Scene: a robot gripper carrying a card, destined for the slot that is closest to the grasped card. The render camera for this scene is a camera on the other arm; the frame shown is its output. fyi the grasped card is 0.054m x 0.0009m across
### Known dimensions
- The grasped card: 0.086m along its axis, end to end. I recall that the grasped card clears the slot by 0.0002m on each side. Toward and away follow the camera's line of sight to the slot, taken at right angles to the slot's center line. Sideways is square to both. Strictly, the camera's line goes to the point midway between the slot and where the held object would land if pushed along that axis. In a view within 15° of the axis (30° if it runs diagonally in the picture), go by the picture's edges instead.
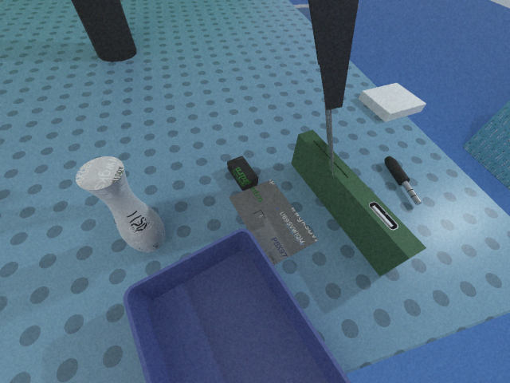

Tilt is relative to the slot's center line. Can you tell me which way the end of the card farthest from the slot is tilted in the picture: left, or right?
Left
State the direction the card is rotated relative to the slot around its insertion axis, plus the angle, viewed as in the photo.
clockwise, 31°
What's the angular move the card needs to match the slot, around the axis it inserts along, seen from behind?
31 degrees counterclockwise
